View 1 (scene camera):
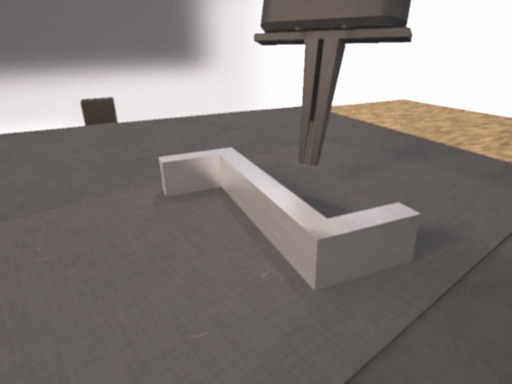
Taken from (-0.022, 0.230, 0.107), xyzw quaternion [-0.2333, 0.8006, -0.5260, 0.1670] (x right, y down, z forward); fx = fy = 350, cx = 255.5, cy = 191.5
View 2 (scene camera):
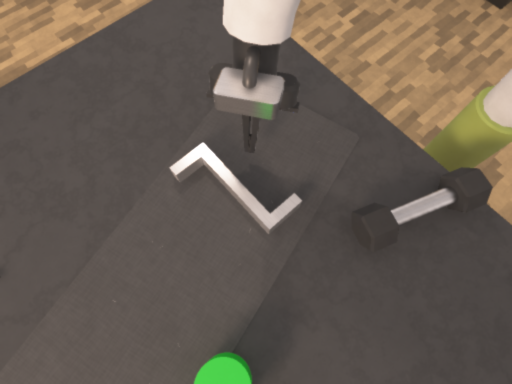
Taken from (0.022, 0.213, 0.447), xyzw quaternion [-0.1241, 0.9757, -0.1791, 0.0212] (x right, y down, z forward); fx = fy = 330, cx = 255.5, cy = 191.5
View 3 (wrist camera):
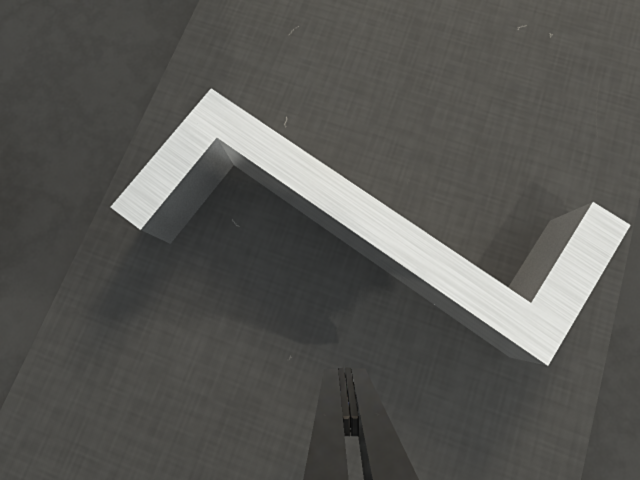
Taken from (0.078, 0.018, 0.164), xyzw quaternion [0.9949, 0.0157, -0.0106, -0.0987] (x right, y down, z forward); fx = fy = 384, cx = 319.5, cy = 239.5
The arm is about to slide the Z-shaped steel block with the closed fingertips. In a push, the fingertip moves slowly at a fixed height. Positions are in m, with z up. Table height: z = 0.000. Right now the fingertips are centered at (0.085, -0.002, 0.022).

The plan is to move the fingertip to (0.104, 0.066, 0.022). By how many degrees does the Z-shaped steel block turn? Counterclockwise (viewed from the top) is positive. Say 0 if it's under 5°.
18

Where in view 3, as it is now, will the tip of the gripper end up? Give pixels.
(396, 192)

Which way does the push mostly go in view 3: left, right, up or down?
up

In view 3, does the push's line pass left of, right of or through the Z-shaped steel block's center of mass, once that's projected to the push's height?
Right of it

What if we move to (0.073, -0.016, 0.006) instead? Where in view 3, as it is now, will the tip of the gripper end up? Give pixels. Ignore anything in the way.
(309, 404)

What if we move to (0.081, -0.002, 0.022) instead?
(332, 374)

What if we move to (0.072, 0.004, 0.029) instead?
(305, 358)
